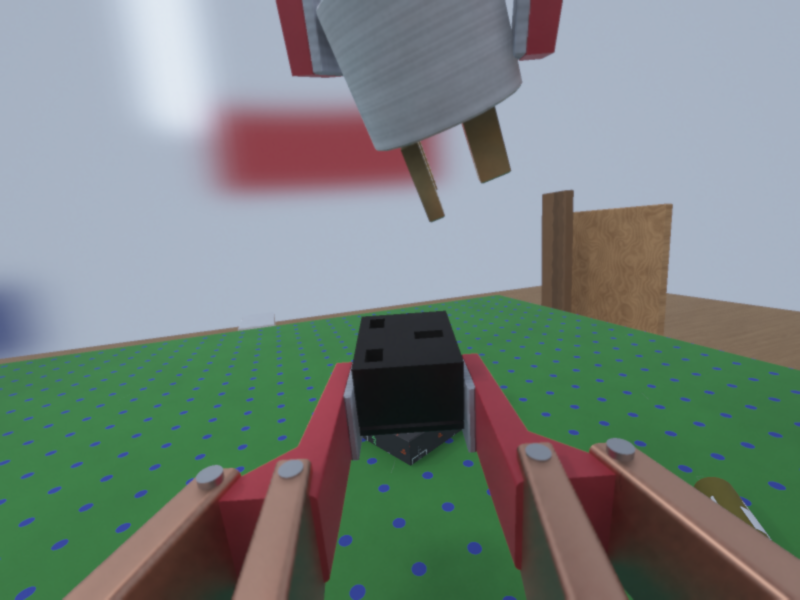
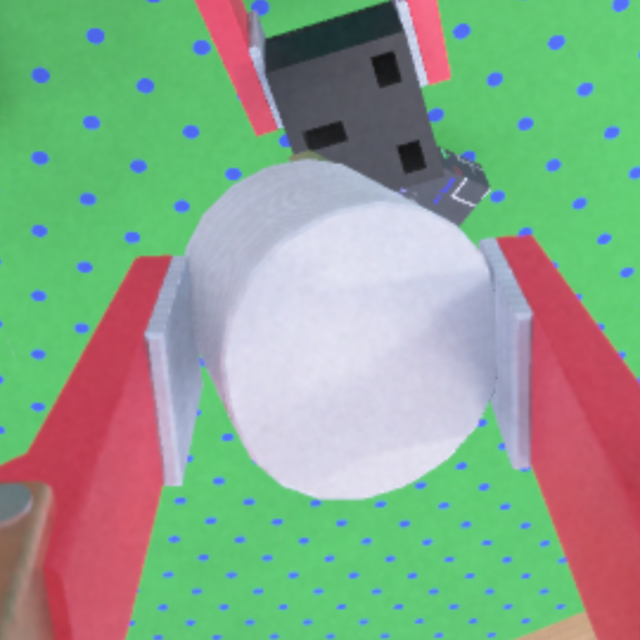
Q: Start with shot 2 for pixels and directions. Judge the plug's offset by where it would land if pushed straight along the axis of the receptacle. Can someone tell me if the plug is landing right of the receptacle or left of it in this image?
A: It's landing left of it.
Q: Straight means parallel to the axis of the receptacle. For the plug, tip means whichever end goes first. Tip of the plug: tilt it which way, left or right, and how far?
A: 17° to the right
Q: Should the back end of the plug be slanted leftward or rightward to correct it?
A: It should be slanted leftward.
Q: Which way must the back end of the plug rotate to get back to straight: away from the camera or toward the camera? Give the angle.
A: Away from the camera, 15°
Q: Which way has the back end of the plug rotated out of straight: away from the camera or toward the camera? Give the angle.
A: Toward the camera, 15°
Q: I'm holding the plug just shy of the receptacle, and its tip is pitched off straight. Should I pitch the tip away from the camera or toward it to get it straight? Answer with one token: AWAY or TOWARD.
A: TOWARD
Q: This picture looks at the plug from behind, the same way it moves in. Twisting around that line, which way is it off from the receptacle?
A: Clockwise.
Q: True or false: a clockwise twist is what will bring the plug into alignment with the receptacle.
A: False
